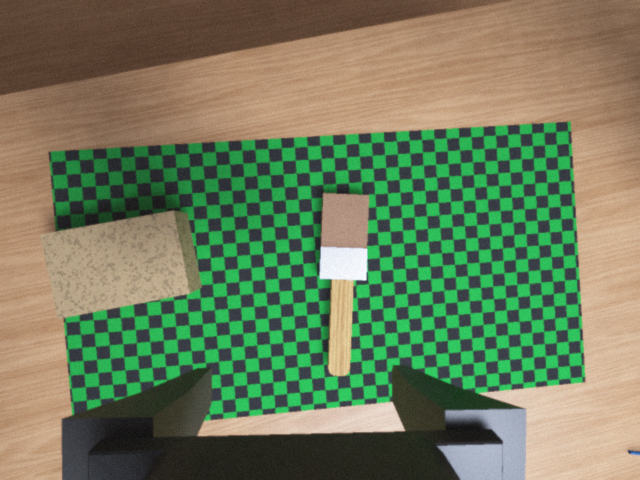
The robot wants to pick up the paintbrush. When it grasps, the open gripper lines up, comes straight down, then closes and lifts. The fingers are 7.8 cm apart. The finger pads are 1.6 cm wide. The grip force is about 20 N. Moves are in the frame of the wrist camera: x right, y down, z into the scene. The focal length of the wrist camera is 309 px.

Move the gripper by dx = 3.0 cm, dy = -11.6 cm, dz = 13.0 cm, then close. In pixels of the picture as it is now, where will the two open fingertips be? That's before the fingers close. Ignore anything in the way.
(301, 176) and (391, 178)

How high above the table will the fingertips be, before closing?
0.6 cm

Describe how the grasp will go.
The fingers miss it, and close on air.

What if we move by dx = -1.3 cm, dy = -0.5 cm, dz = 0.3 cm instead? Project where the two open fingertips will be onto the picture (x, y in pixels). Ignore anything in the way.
(183, 369) and (360, 367)

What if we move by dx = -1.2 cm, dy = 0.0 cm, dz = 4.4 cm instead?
(217, 349) and (353, 347)

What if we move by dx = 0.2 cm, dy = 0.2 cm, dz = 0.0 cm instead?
(215, 391) and (395, 388)

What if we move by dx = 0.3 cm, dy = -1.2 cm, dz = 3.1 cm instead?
(237, 335) and (383, 334)

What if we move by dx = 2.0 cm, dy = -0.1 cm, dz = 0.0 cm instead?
(257, 382) and (436, 380)

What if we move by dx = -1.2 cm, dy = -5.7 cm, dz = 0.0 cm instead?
(184, 251) and (365, 252)

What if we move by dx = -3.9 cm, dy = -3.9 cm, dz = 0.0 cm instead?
(120, 294) and (303, 294)
